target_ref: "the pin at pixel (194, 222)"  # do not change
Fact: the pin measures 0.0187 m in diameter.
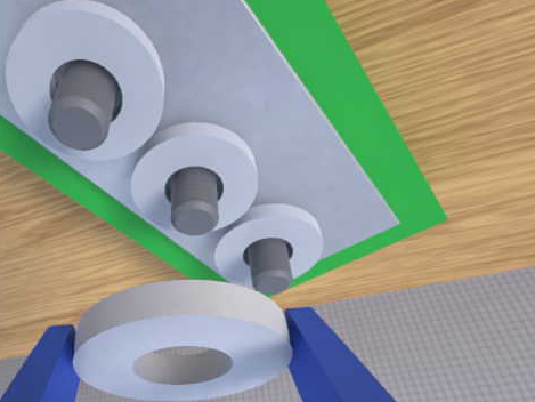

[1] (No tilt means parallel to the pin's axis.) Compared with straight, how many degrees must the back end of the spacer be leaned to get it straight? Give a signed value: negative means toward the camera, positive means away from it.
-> -3°

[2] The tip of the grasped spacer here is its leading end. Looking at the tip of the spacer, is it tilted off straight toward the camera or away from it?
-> Toward

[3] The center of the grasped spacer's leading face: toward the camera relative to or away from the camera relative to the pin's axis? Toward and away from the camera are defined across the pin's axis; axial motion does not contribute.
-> Toward

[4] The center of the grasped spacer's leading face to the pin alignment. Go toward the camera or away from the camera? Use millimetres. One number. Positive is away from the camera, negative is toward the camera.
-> 20.5

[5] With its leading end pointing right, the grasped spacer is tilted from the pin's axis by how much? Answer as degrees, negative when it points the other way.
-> -3

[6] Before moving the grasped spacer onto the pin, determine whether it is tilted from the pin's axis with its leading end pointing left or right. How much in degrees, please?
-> Left, 3°

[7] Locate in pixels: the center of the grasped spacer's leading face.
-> (180, 335)

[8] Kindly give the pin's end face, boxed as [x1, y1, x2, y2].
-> [175, 209, 214, 235]

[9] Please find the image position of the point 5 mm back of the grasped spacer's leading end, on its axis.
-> (181, 354)

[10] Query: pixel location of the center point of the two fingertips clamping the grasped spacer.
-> (180, 338)

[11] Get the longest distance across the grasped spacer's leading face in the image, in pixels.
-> 208 px

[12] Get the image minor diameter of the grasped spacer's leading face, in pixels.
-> 94 px

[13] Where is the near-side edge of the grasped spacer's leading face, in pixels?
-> (177, 278)

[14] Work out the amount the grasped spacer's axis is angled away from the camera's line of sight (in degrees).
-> 64°

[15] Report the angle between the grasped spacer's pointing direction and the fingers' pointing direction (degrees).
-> 30°

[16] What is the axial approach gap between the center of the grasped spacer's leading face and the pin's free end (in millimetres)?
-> 60.0 mm

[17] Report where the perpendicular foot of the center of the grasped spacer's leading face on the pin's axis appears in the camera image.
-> (198, 369)
